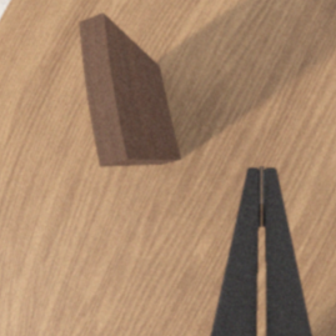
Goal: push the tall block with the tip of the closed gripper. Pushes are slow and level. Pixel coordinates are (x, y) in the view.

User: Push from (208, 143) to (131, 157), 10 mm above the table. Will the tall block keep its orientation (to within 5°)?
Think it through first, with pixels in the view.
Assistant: In the view, it goes mostly left.
The center of mass is at (136, 102). Projected to the push's height, it's at (155, 111).
The push's line passes below the center of mass.
Pushing left, below the center of mass, turns it clockwise.
Answer: No
